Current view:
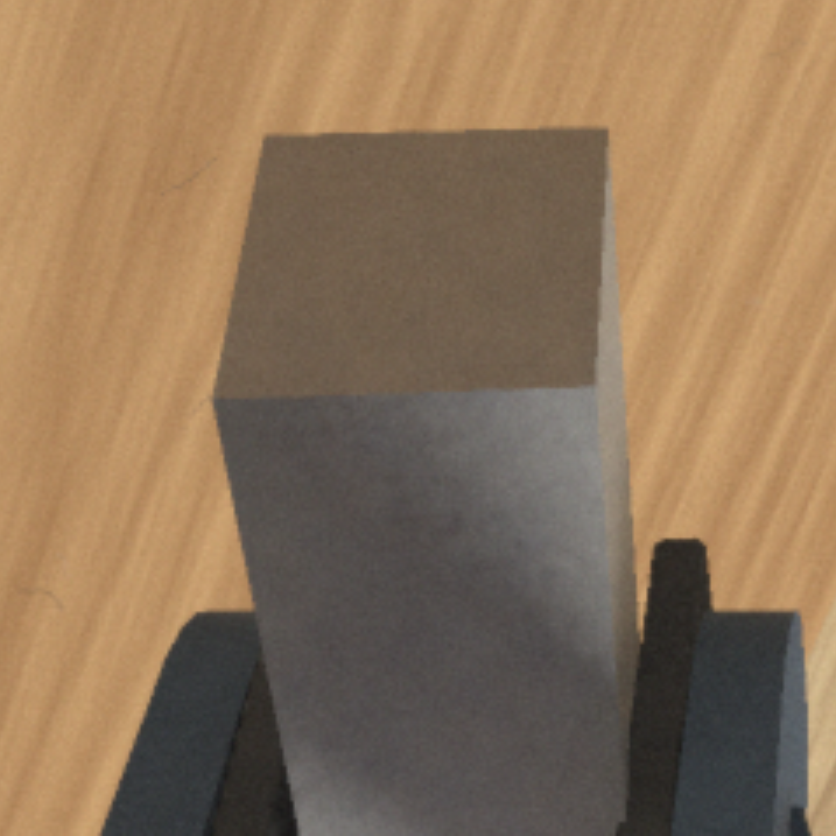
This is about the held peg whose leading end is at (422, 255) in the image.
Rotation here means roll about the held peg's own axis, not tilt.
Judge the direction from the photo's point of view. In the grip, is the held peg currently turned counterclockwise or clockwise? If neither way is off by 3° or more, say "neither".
Counterclockwise
